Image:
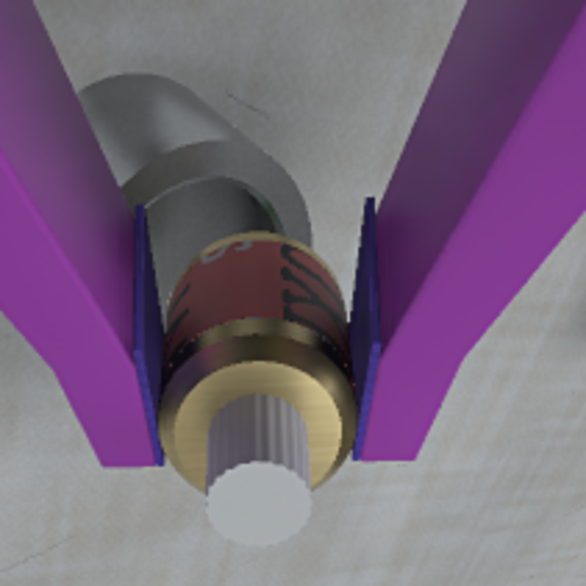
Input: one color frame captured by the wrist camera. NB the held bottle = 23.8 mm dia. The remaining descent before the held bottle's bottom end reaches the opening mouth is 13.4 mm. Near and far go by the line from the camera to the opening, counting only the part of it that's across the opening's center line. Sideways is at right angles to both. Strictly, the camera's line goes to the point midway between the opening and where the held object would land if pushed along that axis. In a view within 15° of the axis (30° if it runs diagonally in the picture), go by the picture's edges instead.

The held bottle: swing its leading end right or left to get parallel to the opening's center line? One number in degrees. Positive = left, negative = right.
21
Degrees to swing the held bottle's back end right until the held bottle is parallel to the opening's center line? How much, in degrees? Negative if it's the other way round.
21
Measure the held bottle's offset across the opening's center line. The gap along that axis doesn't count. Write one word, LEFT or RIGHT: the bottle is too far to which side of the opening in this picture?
RIGHT
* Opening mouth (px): [197, 290]
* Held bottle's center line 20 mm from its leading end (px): [257, 407]
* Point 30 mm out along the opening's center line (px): [303, 403]
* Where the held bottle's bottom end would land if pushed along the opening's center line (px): [210, 269]
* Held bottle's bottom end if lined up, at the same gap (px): [241, 337]
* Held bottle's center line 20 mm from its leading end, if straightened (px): [333, 395]
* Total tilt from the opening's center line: 28°
